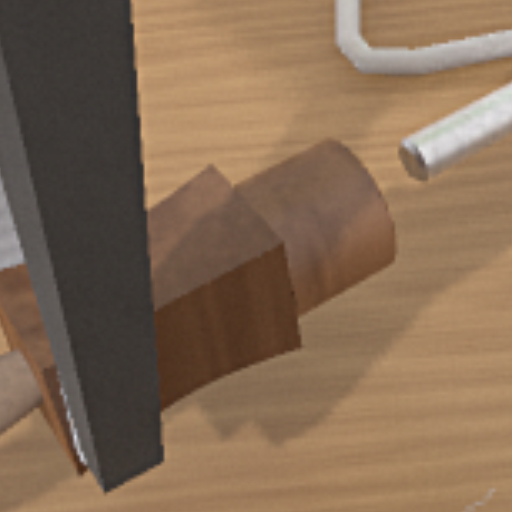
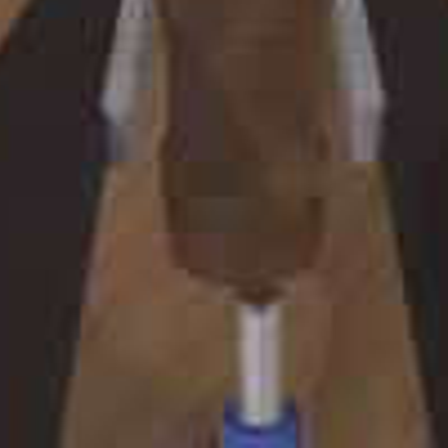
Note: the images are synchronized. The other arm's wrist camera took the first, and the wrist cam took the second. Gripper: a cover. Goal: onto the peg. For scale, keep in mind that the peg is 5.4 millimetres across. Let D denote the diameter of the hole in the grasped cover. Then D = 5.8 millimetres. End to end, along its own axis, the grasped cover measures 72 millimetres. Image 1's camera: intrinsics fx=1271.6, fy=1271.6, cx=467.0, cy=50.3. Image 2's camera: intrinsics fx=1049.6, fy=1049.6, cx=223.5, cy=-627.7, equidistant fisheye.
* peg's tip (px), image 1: [409, 162]
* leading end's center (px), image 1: [357, 202]
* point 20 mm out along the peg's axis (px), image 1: [251, 247]
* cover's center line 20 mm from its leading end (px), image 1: [190, 291]
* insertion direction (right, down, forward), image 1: [0.79, -0.39, 0.46]
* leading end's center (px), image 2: [244, 240]
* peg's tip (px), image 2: [259, 293]
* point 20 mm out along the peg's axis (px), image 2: [259, 148]
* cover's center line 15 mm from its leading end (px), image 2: [243, 126]
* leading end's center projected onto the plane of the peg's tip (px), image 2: [244, 293]
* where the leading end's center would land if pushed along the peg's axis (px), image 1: [417, 170]
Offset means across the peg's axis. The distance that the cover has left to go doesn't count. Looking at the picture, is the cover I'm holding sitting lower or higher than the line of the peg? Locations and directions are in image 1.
lower
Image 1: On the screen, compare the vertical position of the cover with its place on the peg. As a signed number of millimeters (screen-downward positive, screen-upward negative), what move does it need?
-1.1 mm
